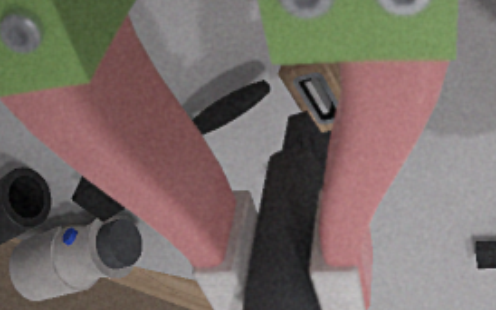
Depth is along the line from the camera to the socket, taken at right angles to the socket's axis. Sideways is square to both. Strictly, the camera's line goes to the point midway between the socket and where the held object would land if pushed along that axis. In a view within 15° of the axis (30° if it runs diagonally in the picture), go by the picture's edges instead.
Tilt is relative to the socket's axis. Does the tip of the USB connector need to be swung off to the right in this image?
Yes.
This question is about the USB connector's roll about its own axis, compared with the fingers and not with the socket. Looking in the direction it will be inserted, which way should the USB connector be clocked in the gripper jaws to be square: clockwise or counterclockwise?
Clockwise
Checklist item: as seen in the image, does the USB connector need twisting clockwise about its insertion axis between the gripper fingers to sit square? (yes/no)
Yes
